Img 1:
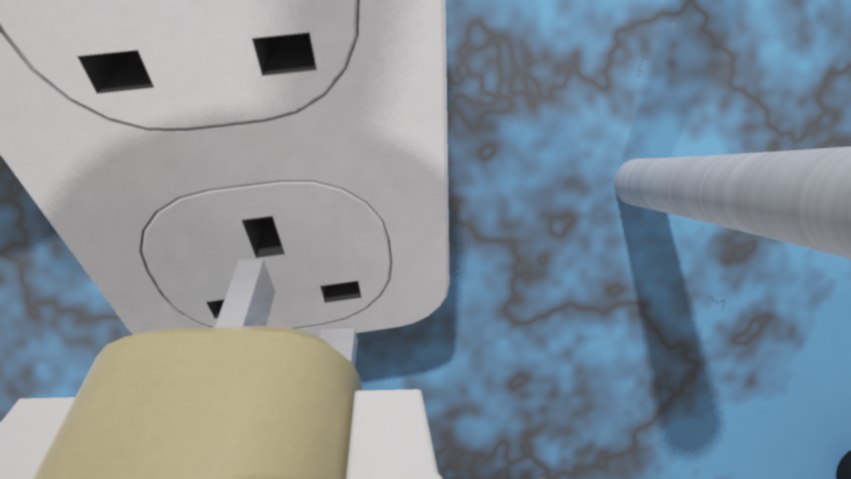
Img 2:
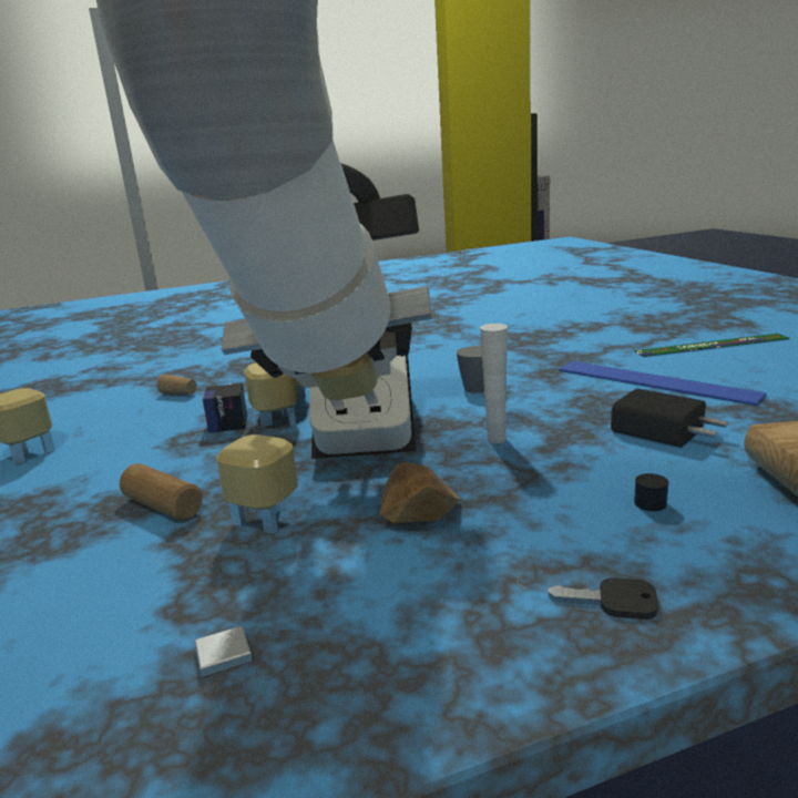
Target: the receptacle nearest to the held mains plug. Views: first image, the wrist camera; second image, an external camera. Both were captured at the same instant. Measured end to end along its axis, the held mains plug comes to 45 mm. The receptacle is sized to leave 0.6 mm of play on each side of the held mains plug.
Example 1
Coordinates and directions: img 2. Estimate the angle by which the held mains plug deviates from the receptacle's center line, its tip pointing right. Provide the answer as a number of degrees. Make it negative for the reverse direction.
+9
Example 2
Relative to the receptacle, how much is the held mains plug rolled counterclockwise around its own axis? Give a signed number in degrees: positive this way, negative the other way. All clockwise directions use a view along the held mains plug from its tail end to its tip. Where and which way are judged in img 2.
0
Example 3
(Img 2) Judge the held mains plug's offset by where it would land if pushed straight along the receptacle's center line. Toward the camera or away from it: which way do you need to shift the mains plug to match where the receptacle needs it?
Away
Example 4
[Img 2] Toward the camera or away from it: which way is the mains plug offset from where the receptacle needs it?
Toward
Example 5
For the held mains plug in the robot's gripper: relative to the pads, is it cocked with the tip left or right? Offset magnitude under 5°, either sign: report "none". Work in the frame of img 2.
none
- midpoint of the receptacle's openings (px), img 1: [274, 266]
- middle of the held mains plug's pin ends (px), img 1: [269, 302]
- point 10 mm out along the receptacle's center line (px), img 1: [270, 308]
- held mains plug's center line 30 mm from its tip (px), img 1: [222, 475]
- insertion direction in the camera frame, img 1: [-0.15, -0.68, 0.72]
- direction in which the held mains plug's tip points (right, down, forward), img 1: [0.00, -0.70, 0.72]
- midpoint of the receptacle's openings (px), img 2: [358, 398]
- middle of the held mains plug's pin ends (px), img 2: [356, 392]
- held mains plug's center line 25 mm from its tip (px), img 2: [346, 370]
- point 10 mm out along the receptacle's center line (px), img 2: [356, 389]
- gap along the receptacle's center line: 7.7 mm
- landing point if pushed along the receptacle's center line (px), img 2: [357, 399]
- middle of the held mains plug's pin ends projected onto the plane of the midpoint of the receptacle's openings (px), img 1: [272, 270]
